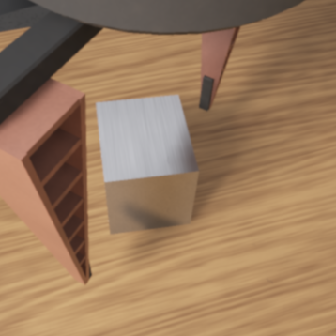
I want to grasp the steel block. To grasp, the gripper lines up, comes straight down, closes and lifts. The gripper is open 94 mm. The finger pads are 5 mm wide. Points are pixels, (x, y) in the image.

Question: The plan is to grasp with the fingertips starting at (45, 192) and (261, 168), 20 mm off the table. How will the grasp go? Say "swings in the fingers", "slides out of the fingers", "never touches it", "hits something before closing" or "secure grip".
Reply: secure grip
